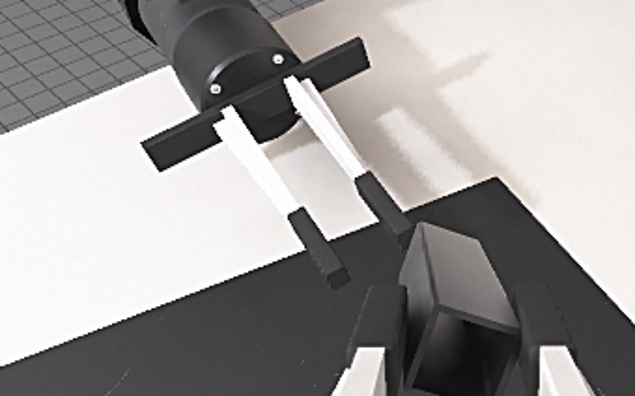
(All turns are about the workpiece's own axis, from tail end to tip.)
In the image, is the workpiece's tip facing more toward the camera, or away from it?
away
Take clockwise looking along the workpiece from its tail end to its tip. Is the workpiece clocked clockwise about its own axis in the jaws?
yes
